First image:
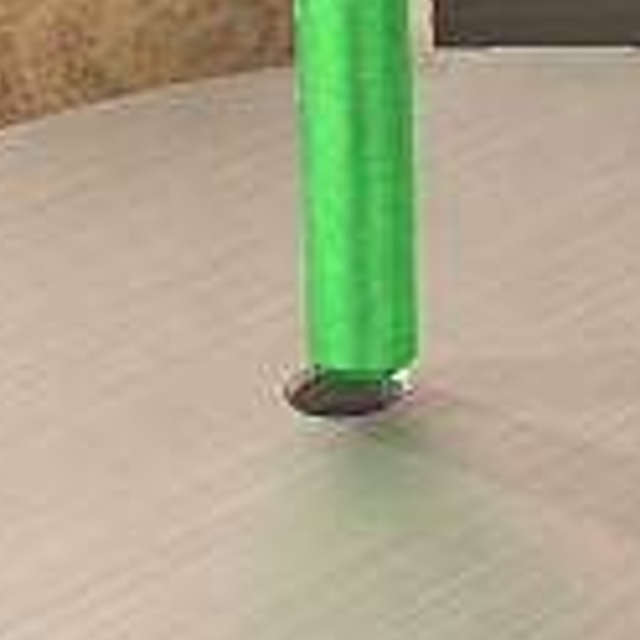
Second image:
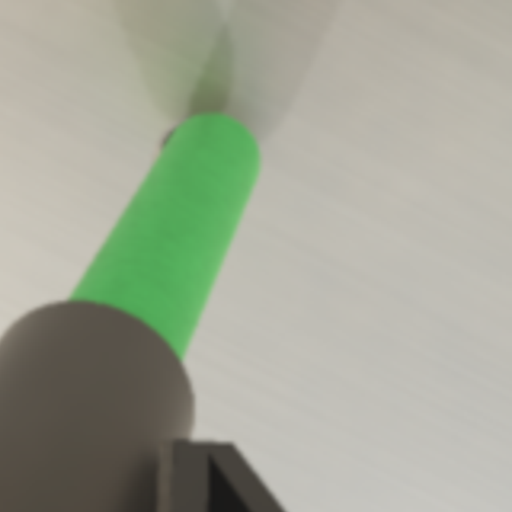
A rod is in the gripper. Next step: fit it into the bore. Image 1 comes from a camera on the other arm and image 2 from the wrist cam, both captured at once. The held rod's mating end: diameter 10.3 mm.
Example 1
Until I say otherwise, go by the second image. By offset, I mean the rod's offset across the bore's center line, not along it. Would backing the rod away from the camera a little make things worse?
No

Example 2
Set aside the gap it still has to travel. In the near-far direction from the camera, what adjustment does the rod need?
Move it farther from the camera.

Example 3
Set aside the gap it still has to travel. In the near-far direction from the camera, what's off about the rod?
It's too near the camera.

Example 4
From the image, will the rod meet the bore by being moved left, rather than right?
Yes

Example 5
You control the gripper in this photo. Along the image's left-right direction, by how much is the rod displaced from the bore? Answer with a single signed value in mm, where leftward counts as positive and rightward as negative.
-1.1 mm

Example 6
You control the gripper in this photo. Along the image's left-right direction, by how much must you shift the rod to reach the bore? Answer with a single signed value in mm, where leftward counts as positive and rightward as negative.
+1.1 mm

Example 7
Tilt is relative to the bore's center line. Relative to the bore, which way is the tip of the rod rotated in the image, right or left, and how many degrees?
Right, 11 degrees

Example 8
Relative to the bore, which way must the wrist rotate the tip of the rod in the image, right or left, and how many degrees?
Left, 11 degrees
